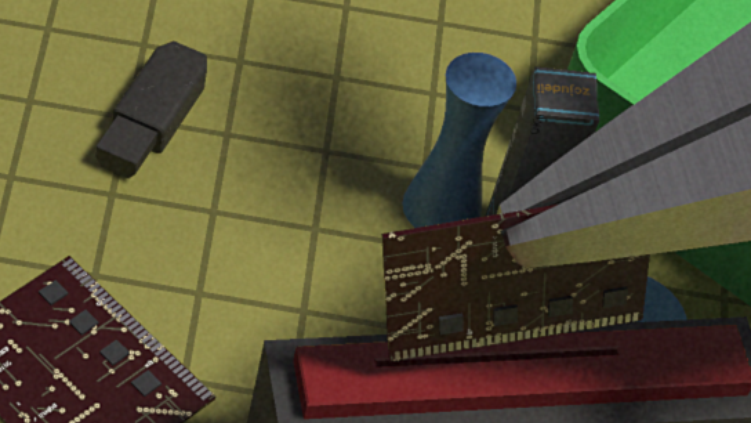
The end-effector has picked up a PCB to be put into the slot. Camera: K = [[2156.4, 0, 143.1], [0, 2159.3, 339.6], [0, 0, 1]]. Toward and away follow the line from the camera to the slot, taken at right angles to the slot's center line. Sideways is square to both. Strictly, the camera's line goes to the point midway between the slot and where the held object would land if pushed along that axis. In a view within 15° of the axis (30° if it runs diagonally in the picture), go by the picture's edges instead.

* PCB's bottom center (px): (515, 338)
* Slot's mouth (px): (498, 356)
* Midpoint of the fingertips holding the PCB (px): (507, 238)
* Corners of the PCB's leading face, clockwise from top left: (393, 355), (636, 316), (638, 321), (394, 360)
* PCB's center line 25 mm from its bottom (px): (516, 282)
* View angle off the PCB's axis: 34°
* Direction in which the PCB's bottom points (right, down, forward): [0.13, 0.56, 0.82]
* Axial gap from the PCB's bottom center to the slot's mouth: 16 mm
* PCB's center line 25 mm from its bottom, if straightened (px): (536, 281)
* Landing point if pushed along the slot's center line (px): (502, 373)
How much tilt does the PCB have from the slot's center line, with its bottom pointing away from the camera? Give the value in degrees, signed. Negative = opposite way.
5
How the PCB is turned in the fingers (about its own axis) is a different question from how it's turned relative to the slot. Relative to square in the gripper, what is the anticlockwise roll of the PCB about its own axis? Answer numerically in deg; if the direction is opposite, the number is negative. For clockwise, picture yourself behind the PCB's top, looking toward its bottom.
0
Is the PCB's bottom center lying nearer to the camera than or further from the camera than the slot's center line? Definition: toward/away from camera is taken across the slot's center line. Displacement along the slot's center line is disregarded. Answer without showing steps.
Nearer
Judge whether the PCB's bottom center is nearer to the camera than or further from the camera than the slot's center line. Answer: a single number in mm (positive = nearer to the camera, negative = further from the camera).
5
